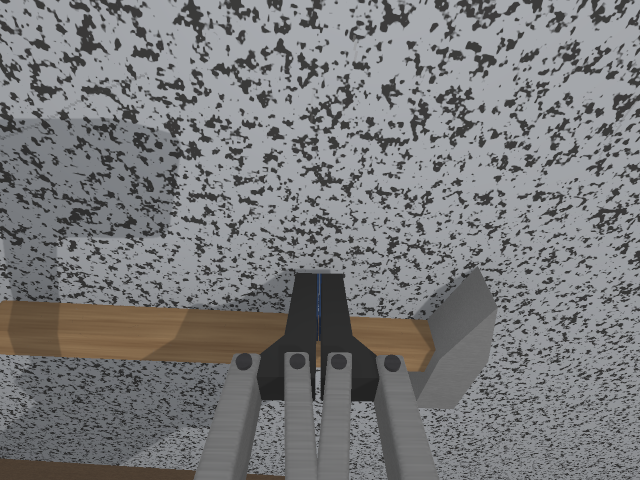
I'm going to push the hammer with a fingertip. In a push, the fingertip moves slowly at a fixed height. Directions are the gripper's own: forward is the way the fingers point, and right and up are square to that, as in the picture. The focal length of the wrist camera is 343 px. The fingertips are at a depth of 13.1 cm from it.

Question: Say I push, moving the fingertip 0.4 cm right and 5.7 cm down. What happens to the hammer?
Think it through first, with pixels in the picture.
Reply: The push goes from (319, 286) to (326, 364).
In the picture, it goes mostly down.
The center of mass is at (416, 352). Projected to the push's height, it's at (415, 346).
The push's line passes left of the center of mass.
Pushing down, left of the center of mass, turns it counterclockwise.
Answer: It slides, and turns counterclockwise by about 40° (seen from above).
